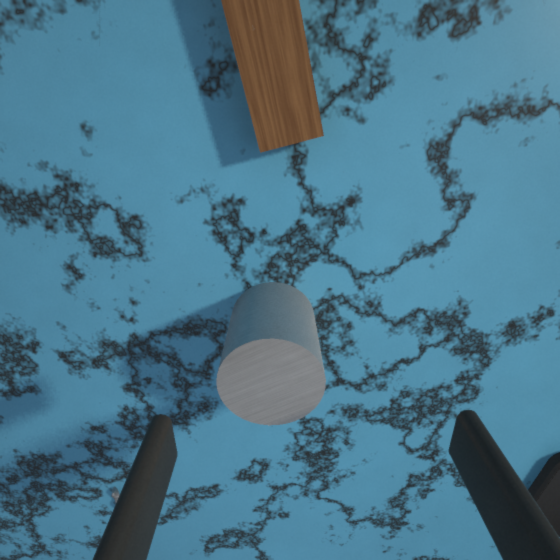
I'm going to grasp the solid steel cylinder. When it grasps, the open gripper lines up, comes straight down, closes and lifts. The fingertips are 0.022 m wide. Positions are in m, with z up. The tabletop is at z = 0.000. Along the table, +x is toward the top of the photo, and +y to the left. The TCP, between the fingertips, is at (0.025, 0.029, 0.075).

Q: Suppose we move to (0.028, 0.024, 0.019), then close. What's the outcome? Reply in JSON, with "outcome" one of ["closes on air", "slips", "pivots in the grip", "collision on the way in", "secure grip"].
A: {"outcome": "secure grip"}

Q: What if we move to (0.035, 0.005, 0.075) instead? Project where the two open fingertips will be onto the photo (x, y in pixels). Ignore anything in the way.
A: (242, 411) and (526, 407)

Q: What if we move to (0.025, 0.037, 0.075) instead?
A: (152, 434) and (426, 430)

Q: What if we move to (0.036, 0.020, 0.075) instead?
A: (199, 408) and (485, 404)

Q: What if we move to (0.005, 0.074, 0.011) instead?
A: (125, 366) and (305, 363)
